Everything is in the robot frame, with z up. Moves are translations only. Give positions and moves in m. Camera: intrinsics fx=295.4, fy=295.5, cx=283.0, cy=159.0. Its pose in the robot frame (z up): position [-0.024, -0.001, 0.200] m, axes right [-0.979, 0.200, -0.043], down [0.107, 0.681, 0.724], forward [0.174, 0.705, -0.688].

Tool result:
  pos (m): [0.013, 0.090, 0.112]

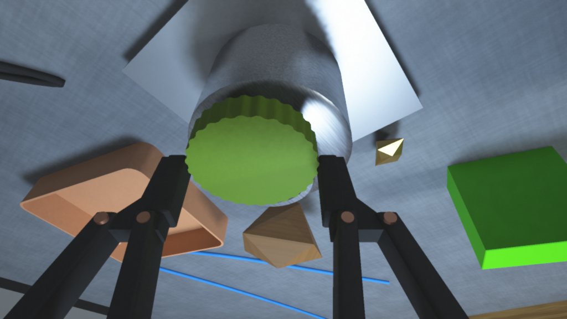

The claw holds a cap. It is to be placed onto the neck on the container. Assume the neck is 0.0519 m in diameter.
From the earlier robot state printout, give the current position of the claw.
[0.013, 0.090, 0.112]
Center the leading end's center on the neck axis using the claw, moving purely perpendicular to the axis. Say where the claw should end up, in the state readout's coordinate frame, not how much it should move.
[0.014, 0.118, 0.112]
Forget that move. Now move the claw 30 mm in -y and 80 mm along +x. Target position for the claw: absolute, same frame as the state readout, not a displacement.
[0.093, 0.060, 0.112]
